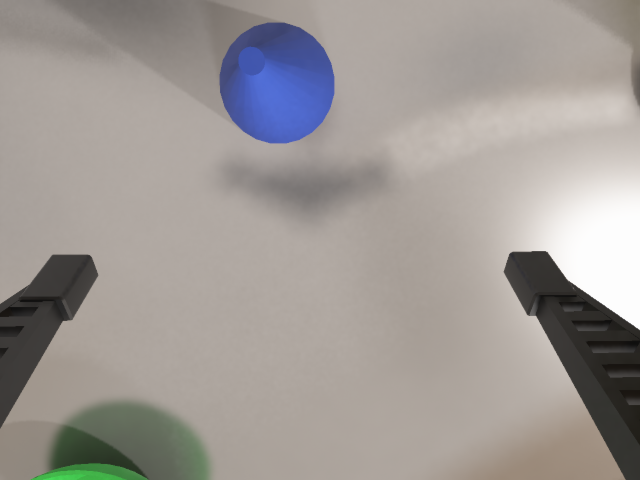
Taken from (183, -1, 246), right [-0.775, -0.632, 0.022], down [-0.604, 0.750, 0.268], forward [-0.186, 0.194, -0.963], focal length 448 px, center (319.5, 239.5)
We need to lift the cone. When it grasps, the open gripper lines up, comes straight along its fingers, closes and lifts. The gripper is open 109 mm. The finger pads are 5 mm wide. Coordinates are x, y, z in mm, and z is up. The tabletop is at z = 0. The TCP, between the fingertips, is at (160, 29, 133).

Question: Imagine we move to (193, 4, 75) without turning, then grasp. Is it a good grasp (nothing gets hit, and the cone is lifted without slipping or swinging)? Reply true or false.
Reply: false
